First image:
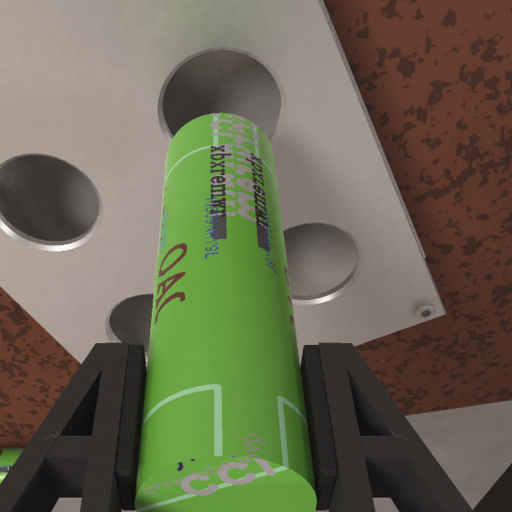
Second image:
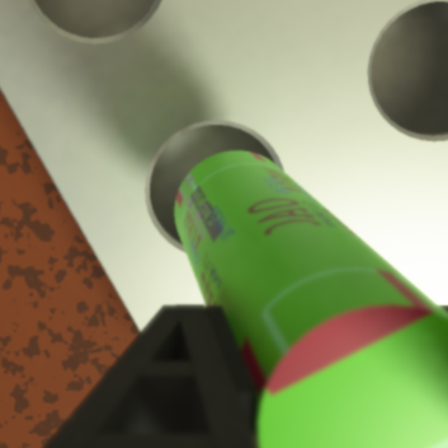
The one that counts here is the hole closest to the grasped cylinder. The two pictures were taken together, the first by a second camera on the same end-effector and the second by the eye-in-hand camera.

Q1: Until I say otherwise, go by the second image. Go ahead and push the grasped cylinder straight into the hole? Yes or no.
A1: Yes. It's lined up and straight, so guide it straight in.
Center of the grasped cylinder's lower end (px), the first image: (219, 163)
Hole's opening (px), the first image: (222, 112)
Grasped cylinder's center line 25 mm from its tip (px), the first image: (221, 234)
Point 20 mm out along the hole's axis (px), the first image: (223, 156)
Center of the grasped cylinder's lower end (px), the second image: (235, 210)
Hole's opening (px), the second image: (215, 190)
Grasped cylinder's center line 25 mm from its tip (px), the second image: (261, 247)
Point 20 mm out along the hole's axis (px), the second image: (230, 213)
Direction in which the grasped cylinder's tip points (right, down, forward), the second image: [0.00, -0.17, 0.98]
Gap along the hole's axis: 21.5 mm
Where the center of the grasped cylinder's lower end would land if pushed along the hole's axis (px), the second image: (219, 186)
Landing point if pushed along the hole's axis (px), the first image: (218, 116)
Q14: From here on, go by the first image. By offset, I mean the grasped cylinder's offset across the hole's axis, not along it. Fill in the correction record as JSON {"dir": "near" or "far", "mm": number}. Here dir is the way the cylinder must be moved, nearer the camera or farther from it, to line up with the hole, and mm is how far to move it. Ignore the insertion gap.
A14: {"dir": "near", "mm": 0.8}
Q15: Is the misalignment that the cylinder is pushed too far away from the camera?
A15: Yes
